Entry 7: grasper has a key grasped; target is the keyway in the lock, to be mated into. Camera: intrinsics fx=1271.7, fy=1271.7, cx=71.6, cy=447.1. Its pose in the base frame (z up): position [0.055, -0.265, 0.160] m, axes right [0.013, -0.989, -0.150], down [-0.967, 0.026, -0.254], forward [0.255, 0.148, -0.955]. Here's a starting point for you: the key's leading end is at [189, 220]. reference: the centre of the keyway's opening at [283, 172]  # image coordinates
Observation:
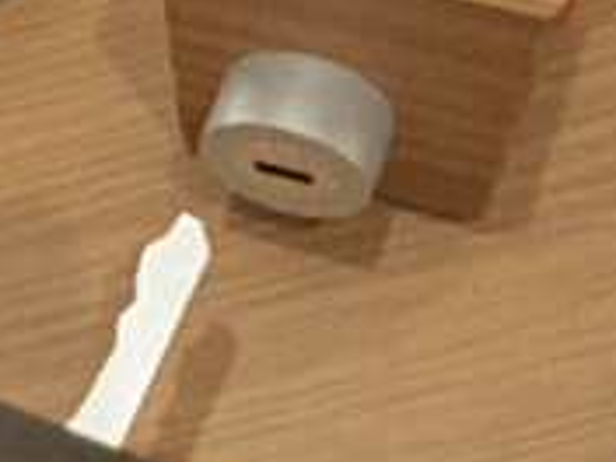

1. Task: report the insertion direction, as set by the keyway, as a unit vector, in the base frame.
[0.94, -0.34, 0.00]
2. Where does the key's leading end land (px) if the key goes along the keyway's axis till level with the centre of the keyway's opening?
[227, 120]
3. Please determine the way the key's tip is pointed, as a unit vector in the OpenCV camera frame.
[0.42, -0.89, 0.17]
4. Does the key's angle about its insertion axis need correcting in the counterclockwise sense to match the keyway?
Yes.
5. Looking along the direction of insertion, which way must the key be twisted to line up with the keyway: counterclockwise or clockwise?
counterclockwise
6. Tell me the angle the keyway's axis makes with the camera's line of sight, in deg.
64.5
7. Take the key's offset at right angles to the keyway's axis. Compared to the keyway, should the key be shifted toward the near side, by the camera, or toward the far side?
Toward the far side, 8 mm.
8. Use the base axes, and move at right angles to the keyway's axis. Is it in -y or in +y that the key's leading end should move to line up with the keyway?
-y
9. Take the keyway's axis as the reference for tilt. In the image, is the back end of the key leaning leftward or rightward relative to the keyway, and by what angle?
Leftward, 4.7°
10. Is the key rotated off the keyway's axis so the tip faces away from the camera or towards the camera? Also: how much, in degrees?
0.7° towards
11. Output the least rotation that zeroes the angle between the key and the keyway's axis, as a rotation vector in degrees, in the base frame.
[0, 0, 5]
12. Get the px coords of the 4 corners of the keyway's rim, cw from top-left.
[254, 159], [313, 174], [312, 186], [254, 170]
